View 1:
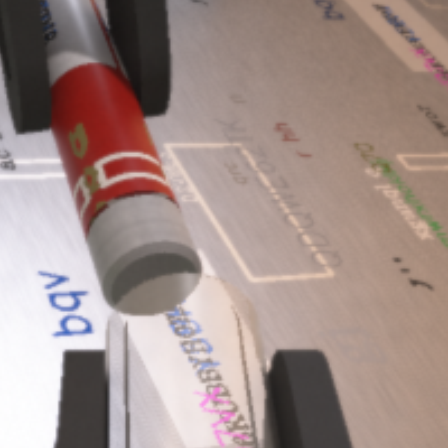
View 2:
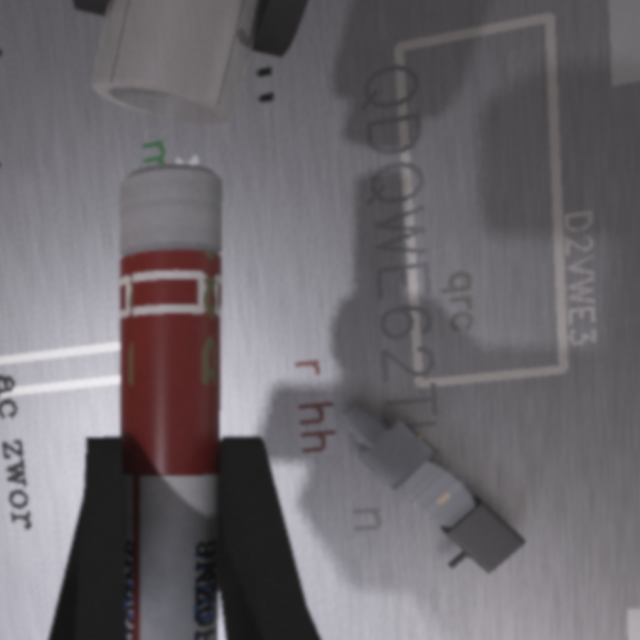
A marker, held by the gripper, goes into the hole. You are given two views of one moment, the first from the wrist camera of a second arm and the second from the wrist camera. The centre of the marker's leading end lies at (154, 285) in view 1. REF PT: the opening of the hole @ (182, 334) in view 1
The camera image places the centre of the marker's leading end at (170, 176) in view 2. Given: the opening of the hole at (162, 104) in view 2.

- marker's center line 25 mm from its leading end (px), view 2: (170, 366)
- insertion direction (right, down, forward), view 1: [0.00, 0.69, -0.72]
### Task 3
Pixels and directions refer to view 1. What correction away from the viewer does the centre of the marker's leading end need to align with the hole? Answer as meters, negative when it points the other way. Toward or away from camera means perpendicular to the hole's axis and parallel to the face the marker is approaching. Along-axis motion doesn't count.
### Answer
0.0015
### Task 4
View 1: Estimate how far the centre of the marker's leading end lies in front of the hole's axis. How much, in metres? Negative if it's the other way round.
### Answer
0.0015
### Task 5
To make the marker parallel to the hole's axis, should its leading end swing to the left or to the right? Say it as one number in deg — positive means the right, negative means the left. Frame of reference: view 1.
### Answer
-12
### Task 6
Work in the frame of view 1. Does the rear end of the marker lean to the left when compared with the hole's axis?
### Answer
yes
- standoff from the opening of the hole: 0.0086 m
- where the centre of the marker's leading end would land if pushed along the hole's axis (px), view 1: (156, 326)
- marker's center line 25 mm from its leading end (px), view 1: (110, 162)
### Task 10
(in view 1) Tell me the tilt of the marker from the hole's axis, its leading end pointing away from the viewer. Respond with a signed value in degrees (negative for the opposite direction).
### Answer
11
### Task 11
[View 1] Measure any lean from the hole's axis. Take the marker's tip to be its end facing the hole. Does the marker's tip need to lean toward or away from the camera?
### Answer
It needs to lean toward the camera.
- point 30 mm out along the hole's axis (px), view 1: (172, 205)
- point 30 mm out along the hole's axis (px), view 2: (110, 329)
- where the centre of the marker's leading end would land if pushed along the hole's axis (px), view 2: (187, 108)
